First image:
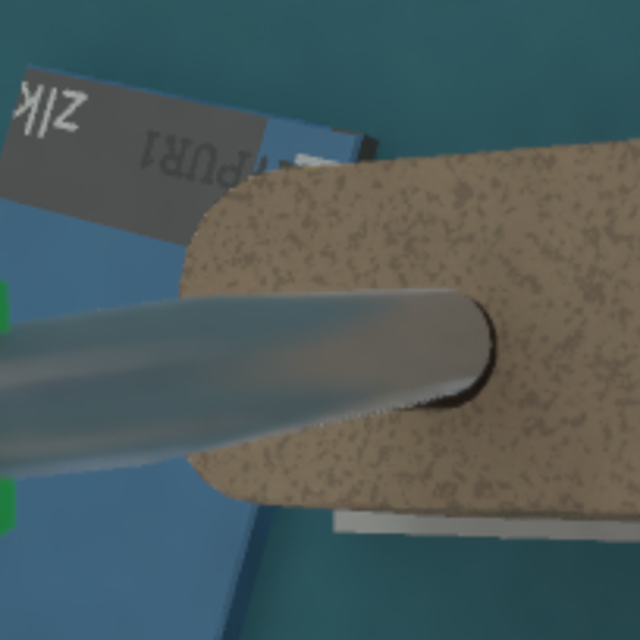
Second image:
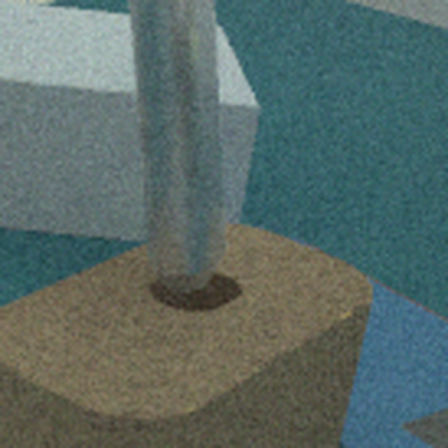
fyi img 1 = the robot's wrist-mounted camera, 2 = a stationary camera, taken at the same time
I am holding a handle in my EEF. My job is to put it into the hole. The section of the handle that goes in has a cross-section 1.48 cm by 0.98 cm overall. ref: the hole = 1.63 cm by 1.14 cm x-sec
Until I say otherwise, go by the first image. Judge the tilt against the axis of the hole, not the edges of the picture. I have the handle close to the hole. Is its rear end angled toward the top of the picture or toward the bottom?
Bottom
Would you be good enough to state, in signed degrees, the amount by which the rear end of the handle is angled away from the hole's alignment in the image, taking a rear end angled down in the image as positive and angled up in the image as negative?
+8.6°
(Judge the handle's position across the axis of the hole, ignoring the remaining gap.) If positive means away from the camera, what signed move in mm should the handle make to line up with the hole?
+2.4 mm
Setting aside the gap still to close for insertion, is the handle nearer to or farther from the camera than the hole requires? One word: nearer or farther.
nearer
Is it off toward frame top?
Yes
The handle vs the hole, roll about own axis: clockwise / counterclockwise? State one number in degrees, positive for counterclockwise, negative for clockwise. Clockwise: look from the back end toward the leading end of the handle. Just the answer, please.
+14.4
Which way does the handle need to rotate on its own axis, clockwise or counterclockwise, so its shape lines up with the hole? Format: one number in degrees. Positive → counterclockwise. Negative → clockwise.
-14.4
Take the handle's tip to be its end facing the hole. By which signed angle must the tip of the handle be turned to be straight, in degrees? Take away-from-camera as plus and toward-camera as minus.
-8.7°
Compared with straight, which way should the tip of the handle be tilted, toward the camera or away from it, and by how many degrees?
Toward the camera, 8.7°
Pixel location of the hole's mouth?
[422, 351]
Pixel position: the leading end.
[432, 347]
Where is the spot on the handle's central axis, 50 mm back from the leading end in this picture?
[134, 385]
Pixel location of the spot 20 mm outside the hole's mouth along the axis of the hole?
[308, 320]
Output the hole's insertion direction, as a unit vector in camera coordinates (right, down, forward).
[0.41, 0.16, 0.90]
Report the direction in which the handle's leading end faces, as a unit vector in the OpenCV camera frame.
[0.31, -0.02, 0.95]
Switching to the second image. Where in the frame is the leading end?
[189, 280]
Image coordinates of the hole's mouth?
[195, 289]
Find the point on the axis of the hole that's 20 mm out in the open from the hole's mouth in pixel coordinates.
[217, 164]
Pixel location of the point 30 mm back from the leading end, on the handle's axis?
[177, 83]
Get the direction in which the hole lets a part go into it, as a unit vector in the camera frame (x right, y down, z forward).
[-0.12, 0.91, 0.39]
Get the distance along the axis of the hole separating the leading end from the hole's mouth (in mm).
2.3 mm
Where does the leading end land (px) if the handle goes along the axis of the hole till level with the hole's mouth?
[186, 294]
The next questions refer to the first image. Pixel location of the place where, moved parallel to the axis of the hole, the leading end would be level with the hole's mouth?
[444, 350]
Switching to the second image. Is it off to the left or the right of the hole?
left
